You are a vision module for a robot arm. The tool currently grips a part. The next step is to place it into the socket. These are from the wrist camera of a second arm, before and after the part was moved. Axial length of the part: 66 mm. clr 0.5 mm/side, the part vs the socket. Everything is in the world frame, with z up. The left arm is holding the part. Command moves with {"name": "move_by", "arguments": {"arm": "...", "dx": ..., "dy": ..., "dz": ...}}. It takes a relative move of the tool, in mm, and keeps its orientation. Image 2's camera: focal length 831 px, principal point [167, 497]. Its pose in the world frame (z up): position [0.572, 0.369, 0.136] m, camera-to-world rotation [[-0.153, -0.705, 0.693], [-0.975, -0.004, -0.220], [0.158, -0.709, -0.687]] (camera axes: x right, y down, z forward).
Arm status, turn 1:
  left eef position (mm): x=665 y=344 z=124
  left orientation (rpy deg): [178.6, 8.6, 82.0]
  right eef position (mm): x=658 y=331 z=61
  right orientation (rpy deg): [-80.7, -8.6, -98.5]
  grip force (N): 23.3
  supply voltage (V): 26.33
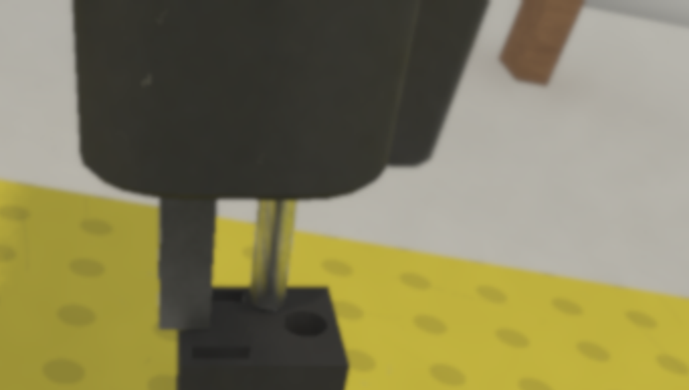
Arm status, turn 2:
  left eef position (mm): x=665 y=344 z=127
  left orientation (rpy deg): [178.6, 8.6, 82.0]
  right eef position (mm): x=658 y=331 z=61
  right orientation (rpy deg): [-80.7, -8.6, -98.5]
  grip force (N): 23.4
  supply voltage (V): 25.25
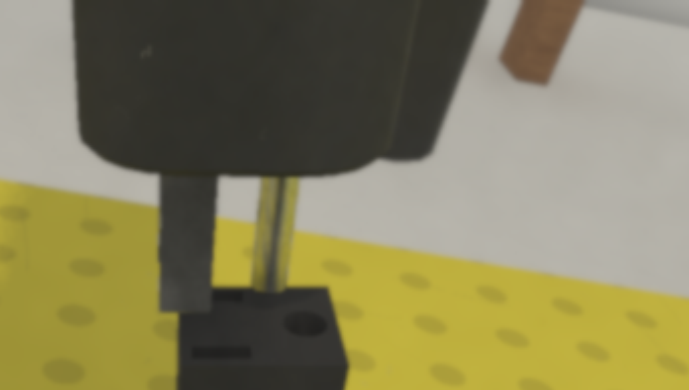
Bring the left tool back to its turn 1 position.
{"name": "move_by", "arguments": {"arm": "left", "dx": 0, "dy": 0, "dz": -3}}
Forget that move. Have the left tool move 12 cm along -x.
{"name": "move_by", "arguments": {"arm": "left", "dx": -120, "dy": 0, "dz": 0}}
